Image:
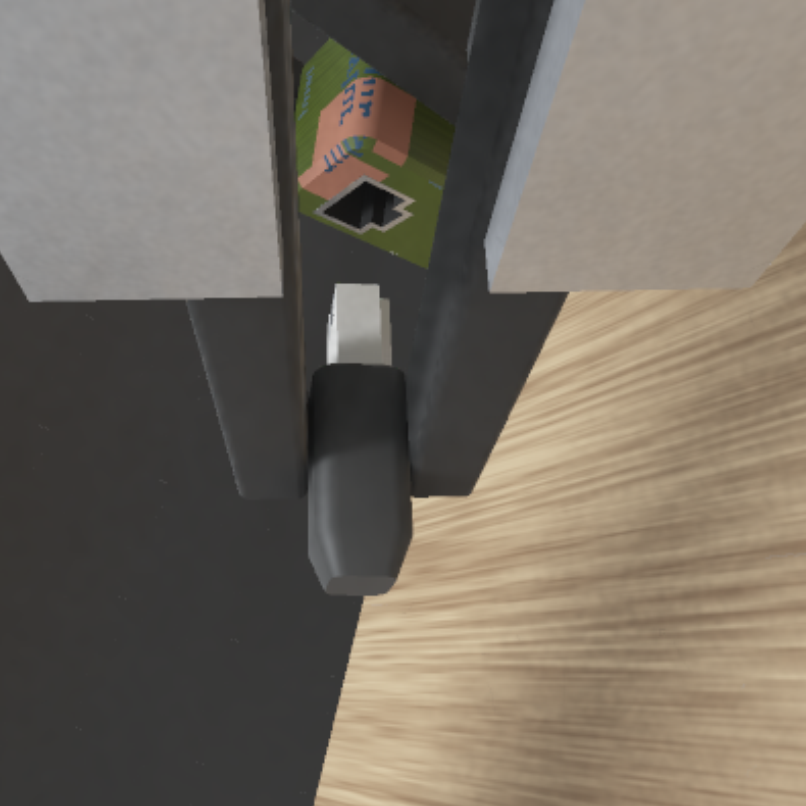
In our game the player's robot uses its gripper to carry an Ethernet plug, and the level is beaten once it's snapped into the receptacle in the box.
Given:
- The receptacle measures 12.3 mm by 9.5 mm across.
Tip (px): (352, 305)
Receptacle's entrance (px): (362, 206)
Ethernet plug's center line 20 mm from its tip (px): (355, 418)
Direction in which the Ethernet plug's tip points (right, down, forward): [0.00, -0.95, 0.32]
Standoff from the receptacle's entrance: 13.3 mm
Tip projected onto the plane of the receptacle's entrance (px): (364, 226)
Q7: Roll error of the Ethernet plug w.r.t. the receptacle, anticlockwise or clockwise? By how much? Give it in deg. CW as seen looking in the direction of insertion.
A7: 26° anticlockwise
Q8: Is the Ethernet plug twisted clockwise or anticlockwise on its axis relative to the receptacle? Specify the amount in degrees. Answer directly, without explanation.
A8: 26° anticlockwise
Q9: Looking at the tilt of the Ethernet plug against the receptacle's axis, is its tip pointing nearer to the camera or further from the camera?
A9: Further
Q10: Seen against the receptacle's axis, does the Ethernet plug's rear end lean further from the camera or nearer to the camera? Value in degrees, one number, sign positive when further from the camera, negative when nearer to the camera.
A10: -13
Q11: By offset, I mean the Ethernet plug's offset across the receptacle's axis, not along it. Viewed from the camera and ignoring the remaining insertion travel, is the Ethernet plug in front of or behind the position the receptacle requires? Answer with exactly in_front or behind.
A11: behind
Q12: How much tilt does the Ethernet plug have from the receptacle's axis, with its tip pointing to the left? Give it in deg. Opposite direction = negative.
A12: 9
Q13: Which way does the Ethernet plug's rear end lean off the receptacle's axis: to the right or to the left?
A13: Right
